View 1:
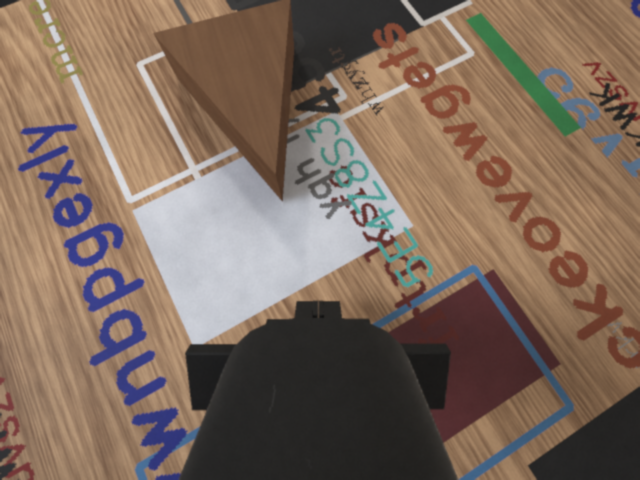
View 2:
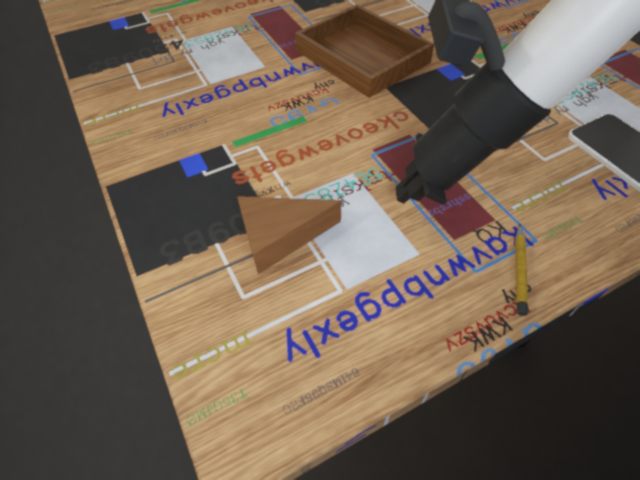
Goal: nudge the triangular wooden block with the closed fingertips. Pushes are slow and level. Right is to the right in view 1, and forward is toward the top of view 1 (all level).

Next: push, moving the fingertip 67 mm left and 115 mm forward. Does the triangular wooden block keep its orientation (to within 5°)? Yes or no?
Yes

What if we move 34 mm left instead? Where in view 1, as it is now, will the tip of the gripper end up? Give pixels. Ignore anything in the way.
(245, 309)

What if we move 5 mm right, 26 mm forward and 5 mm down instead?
(327, 258)
